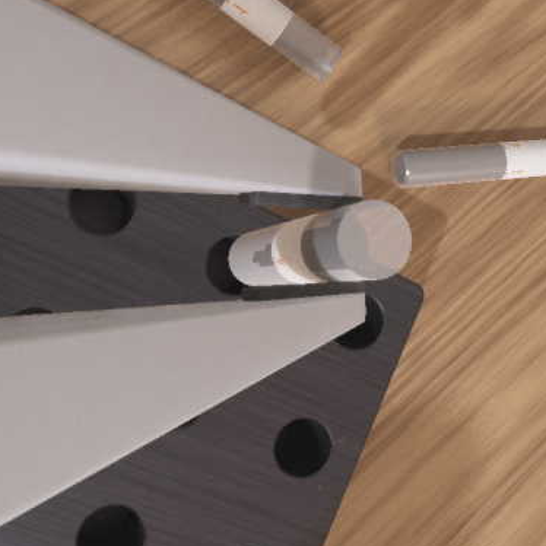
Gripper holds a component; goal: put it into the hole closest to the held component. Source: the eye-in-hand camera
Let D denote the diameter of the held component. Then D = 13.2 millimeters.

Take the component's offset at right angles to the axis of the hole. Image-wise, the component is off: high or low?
High
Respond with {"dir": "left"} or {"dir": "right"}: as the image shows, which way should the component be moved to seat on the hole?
{"dir": "right"}
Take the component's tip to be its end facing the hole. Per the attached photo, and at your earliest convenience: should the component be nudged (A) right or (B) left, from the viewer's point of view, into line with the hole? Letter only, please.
A
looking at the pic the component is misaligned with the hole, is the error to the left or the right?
to the left
